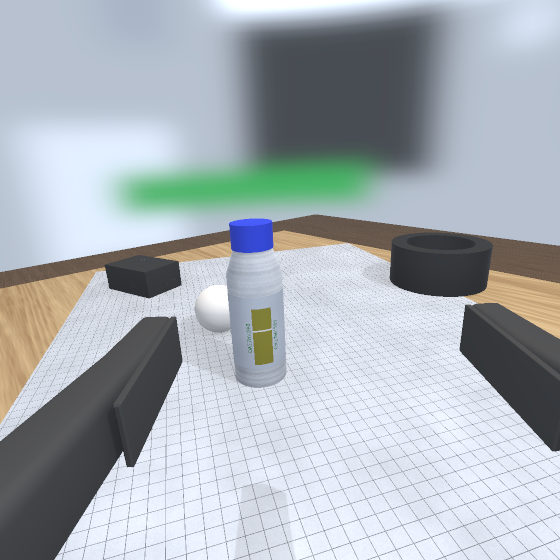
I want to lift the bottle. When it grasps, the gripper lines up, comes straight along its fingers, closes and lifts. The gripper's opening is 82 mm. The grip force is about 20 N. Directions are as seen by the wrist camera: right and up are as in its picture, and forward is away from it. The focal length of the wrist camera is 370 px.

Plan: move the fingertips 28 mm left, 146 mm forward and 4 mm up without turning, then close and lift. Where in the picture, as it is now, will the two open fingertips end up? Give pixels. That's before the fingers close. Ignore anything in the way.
[196, 299] and [315, 294]

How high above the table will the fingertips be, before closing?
62 mm

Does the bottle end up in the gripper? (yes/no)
yes

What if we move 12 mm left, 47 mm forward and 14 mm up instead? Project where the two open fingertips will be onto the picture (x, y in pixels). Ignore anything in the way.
[181, 287] and [376, 279]

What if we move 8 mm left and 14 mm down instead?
[151, 388] and [432, 377]

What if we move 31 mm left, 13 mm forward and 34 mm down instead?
[97, 434] and [347, 425]

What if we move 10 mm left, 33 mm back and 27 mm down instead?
[87, 497] and [492, 482]
